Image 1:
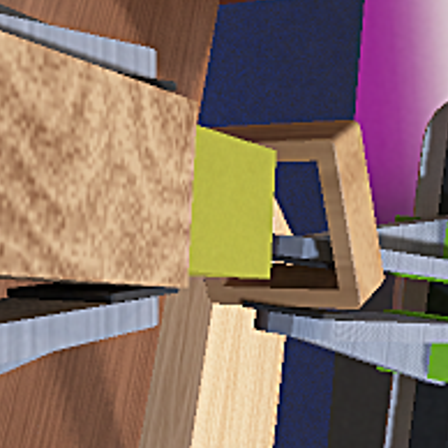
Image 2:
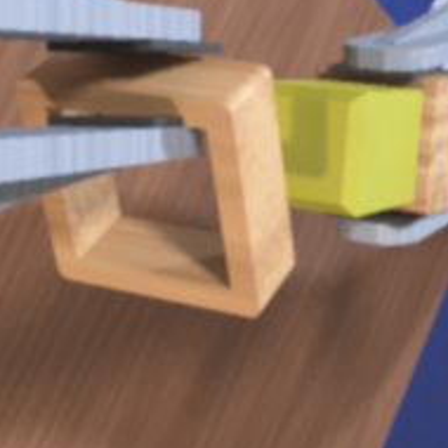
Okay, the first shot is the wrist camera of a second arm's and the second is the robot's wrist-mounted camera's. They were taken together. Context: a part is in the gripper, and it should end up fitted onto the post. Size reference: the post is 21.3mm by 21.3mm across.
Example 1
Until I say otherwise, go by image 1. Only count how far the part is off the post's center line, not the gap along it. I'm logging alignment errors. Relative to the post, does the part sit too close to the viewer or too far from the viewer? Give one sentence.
It sits too far from the viewer.
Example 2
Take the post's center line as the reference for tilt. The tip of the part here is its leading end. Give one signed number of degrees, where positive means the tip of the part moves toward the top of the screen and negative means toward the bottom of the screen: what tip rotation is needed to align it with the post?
26
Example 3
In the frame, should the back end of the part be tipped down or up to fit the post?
down
